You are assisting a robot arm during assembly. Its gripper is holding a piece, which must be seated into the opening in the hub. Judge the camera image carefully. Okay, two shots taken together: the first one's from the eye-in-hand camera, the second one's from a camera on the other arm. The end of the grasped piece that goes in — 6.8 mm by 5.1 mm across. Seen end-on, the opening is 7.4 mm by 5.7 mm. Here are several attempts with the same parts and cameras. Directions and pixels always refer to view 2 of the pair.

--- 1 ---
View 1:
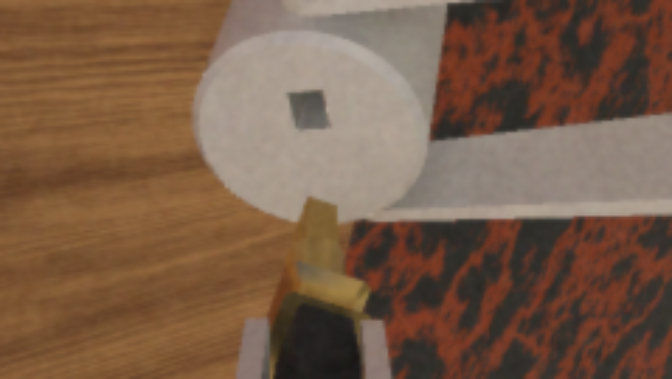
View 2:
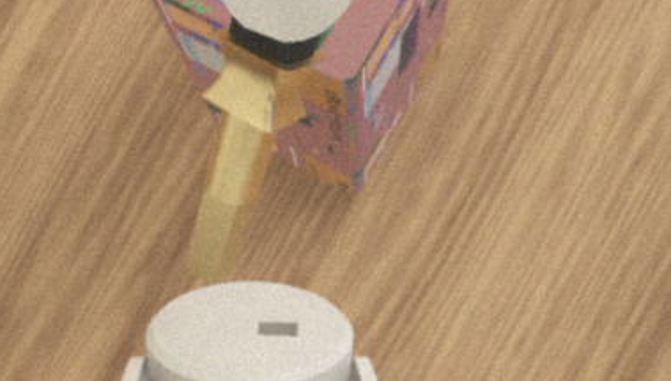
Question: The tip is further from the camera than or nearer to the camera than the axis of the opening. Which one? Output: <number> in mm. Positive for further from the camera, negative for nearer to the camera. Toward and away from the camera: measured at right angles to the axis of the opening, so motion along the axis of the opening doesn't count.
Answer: +0.6
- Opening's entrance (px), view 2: [277, 327]
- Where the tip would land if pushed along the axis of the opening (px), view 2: [209, 326]

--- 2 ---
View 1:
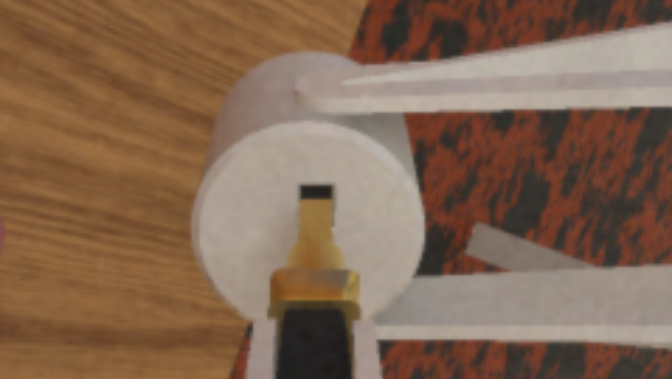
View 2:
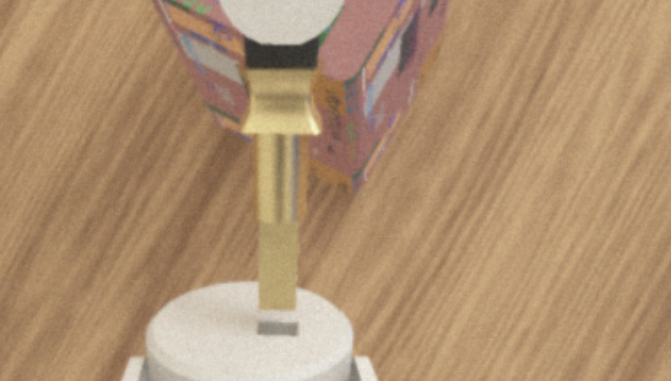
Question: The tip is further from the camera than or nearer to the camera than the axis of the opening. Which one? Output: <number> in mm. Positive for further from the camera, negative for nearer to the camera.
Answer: 0.0
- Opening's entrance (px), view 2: [277, 327]
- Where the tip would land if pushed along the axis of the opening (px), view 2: [277, 327]

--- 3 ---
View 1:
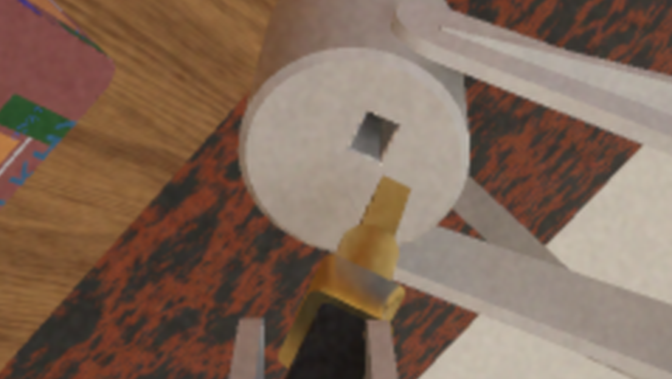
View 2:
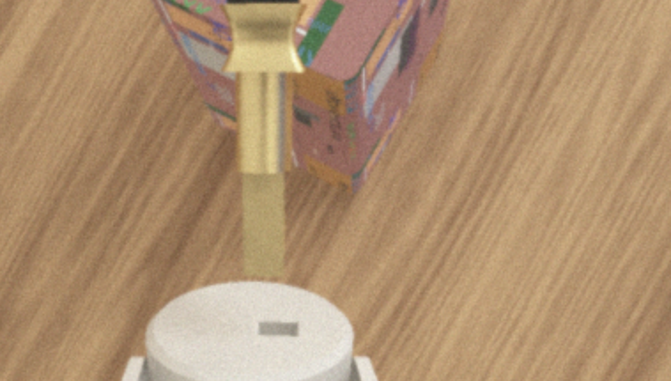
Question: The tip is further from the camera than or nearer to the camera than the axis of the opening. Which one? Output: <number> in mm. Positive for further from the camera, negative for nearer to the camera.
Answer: -4.0
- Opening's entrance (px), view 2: [277, 327]
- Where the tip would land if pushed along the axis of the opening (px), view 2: [263, 337]

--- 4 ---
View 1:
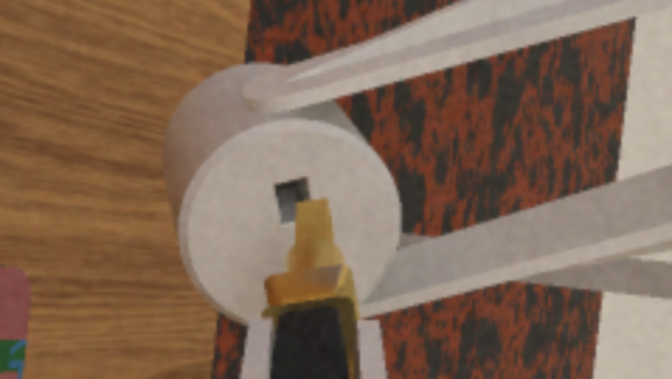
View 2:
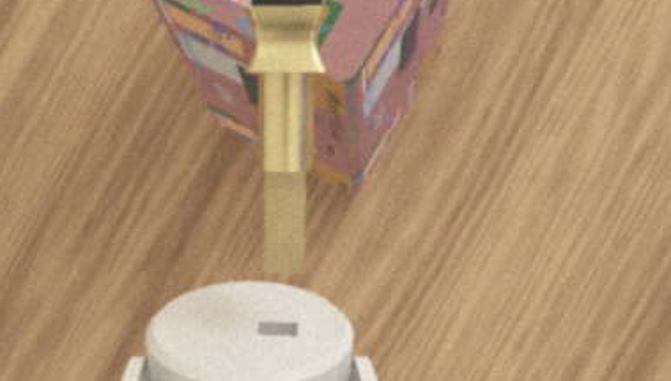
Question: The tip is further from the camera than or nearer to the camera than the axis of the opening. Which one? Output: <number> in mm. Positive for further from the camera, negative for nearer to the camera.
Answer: -1.7
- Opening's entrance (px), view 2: [277, 327]
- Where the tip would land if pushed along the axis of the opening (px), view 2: [283, 331]
